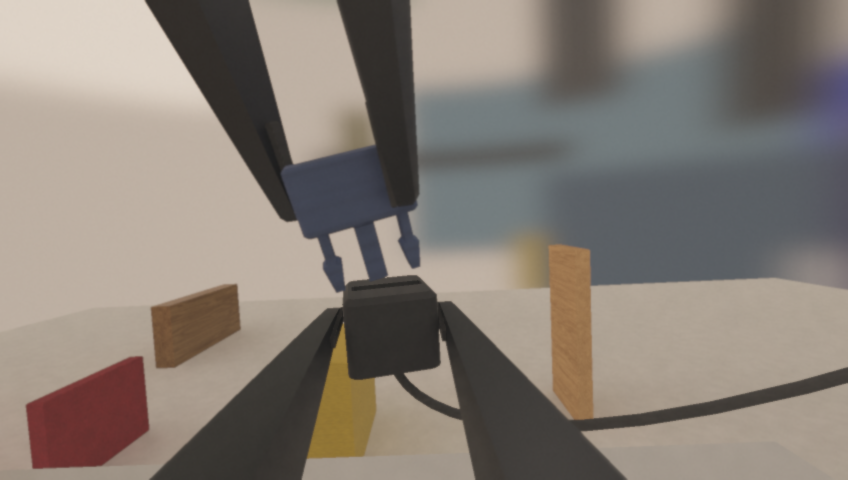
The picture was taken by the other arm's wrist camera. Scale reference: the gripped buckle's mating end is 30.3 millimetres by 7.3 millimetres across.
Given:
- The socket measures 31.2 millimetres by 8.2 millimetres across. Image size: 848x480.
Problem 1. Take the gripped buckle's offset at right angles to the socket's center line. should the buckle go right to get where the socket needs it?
yes
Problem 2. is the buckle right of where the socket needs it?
no
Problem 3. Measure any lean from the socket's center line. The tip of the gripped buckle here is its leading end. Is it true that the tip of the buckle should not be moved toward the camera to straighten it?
No
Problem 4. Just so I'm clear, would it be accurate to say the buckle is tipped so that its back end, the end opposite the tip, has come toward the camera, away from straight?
Yes
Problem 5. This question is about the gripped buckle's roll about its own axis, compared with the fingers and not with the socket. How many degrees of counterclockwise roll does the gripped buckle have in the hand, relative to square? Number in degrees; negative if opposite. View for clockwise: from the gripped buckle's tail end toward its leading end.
28
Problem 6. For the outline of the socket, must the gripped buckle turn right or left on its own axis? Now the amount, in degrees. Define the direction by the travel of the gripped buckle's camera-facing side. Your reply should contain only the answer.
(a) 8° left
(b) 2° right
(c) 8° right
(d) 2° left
d
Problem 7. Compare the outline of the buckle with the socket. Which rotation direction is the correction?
Clockwise
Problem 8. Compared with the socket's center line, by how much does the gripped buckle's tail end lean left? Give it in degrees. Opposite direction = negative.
10
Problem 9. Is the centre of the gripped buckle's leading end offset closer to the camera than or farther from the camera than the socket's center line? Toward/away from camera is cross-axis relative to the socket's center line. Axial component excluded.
Closer
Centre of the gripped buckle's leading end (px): (377, 275)
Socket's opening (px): (386, 285)
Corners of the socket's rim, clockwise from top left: (351, 287), (419, 279), (422, 283), (351, 291)
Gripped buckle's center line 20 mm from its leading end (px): (360, 216)
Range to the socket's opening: 16.1 cm
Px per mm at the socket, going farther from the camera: 0.5
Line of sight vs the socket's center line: 77°
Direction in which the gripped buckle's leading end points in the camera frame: [0.20, 0.91, 0.37]
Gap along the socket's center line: 14 mm
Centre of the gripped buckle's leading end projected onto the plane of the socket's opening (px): (380, 317)
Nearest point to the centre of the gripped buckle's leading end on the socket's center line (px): (384, 254)
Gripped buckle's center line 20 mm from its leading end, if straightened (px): (373, 212)
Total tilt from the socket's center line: 18°
